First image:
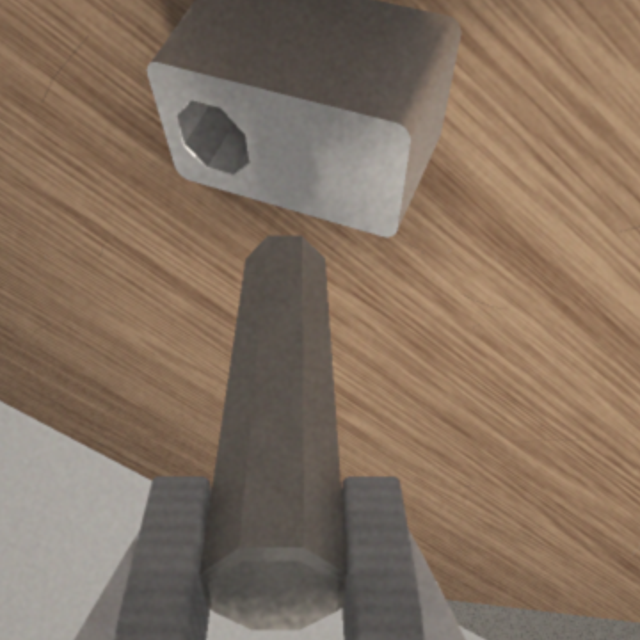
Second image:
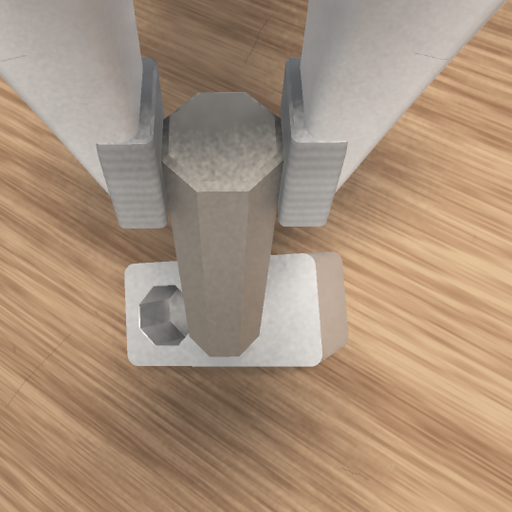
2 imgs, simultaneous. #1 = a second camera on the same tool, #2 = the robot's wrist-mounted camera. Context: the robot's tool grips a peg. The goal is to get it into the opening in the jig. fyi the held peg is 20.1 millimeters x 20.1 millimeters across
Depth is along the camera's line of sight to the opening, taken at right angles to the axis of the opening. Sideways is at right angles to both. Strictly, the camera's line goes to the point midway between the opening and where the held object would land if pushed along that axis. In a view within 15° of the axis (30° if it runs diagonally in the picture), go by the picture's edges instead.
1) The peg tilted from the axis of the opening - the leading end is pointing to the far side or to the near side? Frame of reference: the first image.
Far side
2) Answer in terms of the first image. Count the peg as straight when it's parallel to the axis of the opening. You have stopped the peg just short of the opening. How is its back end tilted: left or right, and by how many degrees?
Right, 7°
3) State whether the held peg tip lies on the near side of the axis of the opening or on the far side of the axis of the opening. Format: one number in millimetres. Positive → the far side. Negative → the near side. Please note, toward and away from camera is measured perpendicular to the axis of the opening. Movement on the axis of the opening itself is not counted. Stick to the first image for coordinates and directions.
-19.3
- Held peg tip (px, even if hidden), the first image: (285, 272)
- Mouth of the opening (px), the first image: (213, 140)
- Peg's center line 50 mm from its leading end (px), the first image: (281, 391)
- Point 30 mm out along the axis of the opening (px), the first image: (165, 215)
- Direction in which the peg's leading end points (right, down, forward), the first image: [0.00, -0.71, 0.70]
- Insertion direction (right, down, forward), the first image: [0.39, -0.87, 0.31]
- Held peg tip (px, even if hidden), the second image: (224, 323)
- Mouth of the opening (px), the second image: (165, 315)
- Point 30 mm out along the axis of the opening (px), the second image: (121, 325)
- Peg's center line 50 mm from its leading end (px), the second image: (223, 252)
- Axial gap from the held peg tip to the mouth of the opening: 36.2 mm
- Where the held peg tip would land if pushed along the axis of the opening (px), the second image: (264, 311)
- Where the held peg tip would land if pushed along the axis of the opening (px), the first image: (337, 172)
